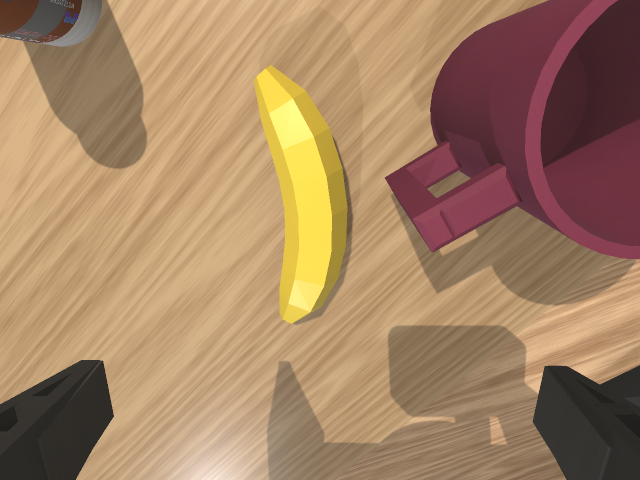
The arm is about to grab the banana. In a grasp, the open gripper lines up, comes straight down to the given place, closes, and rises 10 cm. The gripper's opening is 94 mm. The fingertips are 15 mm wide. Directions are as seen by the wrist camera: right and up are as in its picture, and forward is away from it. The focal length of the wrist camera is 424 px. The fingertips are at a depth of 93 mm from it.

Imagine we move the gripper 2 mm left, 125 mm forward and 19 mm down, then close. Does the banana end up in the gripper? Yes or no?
No

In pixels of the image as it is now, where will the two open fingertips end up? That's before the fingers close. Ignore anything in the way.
[226, 340] and [409, 342]

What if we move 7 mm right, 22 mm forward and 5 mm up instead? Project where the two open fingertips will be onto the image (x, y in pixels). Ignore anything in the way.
[174, 343] and [522, 348]

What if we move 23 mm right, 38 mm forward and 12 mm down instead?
[244, 382] and [549, 386]

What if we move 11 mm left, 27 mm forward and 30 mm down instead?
[117, 462] and [450, 467]

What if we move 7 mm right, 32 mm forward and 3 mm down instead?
[186, 362] and [505, 366]

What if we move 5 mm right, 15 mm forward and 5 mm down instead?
[157, 387] and [525, 392]

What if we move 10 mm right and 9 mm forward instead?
[168, 375] and [560, 380]

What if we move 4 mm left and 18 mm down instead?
[90, 469] and [519, 475]
